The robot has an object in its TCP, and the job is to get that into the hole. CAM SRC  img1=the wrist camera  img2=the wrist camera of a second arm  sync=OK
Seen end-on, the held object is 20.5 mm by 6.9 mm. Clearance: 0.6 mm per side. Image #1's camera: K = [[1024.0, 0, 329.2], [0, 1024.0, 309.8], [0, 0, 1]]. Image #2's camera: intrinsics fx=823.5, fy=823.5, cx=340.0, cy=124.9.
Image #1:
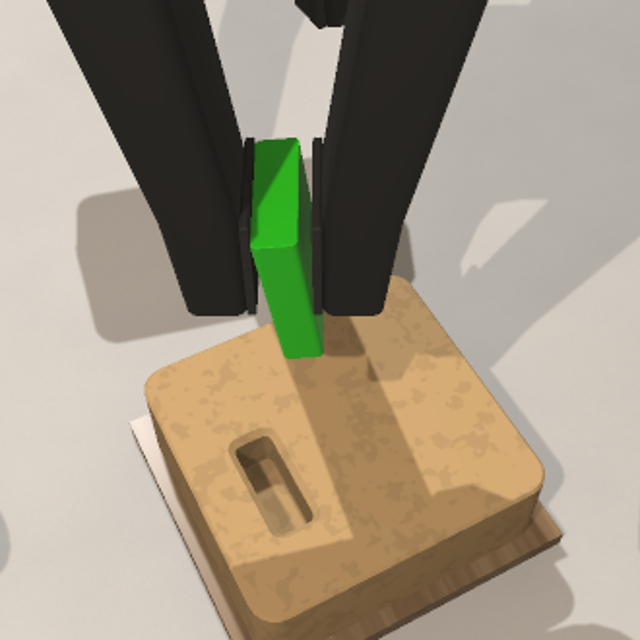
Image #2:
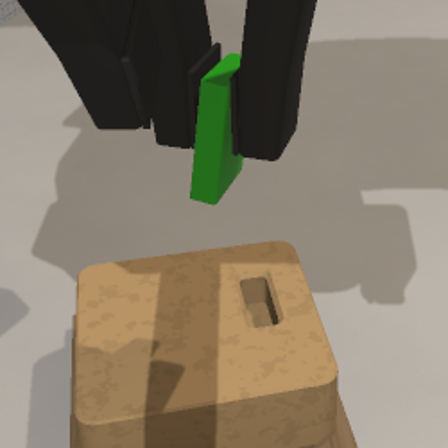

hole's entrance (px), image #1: (273, 480)
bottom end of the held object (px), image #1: (304, 306)
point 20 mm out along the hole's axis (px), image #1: (268, 429)
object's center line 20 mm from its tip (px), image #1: (286, 236)
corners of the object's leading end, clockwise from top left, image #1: (285, 259), (324, 257), (324, 357), (283, 359)
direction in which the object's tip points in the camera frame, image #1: [0.12, 0.54, 0.83]
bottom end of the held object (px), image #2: (216, 183)
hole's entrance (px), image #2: (258, 297)
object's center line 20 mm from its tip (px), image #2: (224, 111)
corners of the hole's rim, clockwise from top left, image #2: (238, 276), (265, 272), (279, 320), (250, 325)
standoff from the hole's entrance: 4.36 cm
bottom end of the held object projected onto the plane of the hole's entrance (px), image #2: (223, 317)
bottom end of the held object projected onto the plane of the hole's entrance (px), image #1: (308, 434)

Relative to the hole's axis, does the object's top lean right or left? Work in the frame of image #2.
right

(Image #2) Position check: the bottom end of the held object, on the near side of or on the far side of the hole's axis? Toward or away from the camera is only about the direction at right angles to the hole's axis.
near side

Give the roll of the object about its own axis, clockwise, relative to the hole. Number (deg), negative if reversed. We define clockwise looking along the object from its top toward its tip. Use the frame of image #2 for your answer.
28
